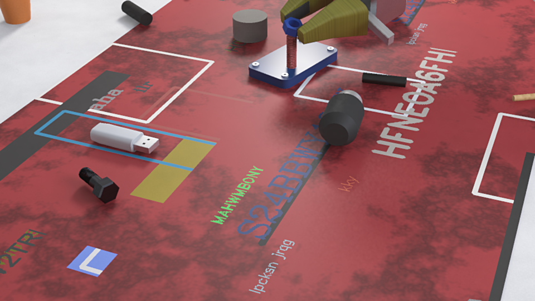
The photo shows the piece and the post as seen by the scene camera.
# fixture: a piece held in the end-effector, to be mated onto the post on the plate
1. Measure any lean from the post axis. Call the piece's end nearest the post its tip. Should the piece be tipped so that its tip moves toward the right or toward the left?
Its tip should move toward the right.
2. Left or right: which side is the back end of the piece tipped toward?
Right
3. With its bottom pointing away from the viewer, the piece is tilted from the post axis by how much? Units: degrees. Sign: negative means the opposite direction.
15
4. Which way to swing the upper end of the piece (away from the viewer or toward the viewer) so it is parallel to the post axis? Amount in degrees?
15° away
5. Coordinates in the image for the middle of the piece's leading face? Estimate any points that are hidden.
(291,30)
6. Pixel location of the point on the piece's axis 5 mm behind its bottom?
(293,25)
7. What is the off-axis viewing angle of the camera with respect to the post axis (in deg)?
66
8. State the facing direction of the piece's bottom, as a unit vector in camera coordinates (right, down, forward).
[-0.21, 0.65, 0.73]
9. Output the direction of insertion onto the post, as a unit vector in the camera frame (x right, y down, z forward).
[0.01, 0.84, 0.54]
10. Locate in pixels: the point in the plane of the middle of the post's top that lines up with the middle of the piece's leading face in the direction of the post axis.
(291,35)
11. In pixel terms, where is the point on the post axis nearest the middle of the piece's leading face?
(291,31)
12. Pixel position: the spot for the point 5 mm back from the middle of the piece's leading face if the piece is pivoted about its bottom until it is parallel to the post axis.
(291,24)
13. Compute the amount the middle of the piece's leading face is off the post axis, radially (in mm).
1.2
